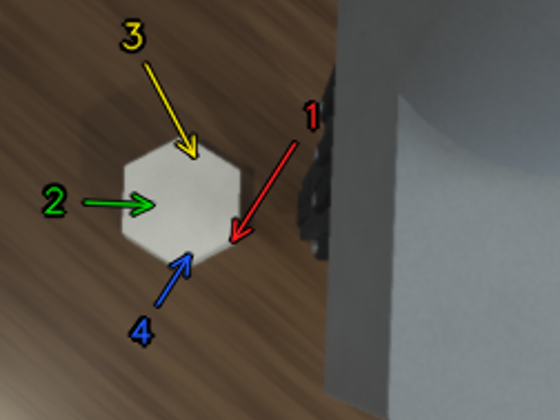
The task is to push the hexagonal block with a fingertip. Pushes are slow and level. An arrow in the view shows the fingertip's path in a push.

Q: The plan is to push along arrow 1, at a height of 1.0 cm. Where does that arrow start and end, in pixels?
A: From [295, 143] to [233, 239]

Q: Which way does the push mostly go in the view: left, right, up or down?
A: down

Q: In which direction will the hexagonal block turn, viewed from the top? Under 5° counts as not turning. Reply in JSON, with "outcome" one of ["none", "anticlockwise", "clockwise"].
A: {"outcome": "clockwise"}
